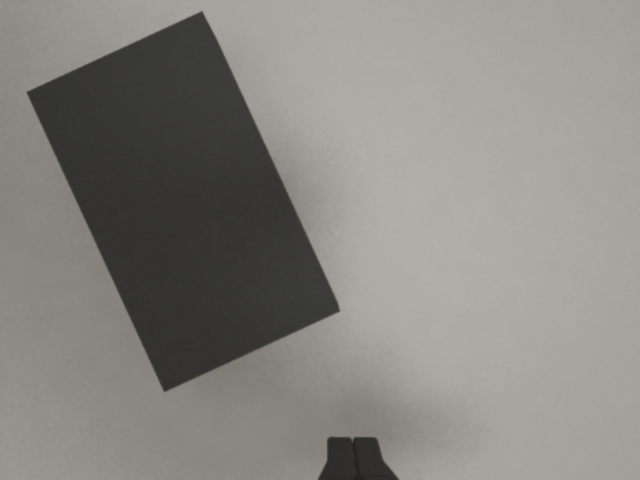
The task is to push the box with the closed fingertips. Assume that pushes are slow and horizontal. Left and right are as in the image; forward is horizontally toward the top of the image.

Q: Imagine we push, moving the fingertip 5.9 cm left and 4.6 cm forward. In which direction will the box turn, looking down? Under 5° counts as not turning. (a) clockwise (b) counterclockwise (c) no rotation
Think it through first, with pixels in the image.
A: The push goes from (352, 457) to (156, 306).
In the image, it goes mostly left.
The center of mass is at (192, 204).
The push's line passes below the center of mass.
Pushing left, below the center of mass, turns it clockwise.
Answer: a
